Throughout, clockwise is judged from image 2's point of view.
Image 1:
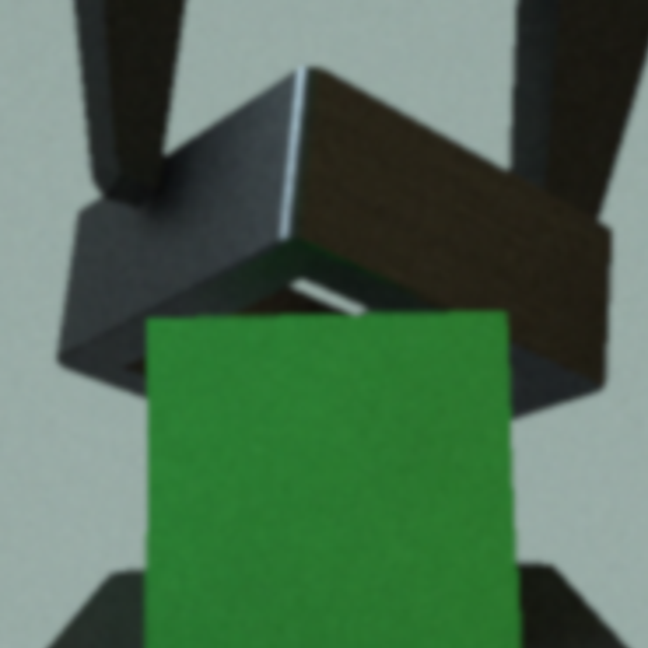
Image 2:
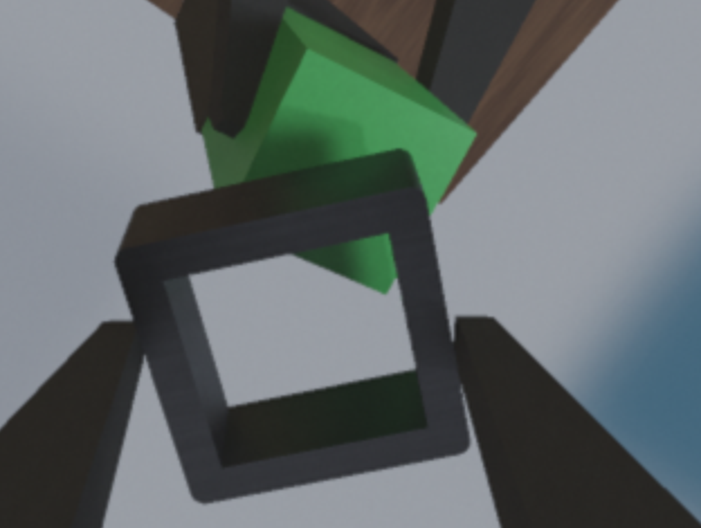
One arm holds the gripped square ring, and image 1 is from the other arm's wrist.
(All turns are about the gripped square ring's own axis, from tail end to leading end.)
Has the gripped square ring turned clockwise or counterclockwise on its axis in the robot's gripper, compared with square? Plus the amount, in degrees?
Counterclockwise, 12°
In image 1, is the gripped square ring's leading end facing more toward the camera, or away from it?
Toward
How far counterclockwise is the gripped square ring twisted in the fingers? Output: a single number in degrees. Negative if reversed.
12
